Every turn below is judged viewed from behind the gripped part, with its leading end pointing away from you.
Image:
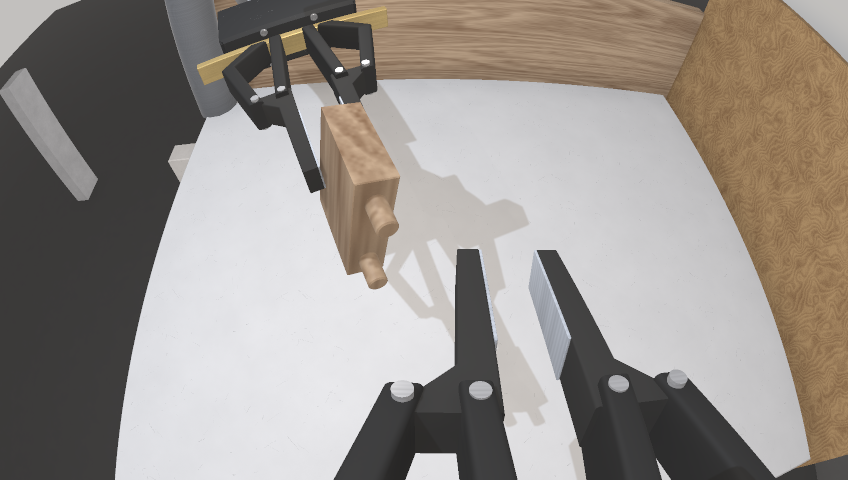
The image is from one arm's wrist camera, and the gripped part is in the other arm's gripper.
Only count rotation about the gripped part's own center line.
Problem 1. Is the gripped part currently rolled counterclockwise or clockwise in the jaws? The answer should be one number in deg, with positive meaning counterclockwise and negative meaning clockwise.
+13

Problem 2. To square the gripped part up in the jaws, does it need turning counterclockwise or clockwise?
Clockwise
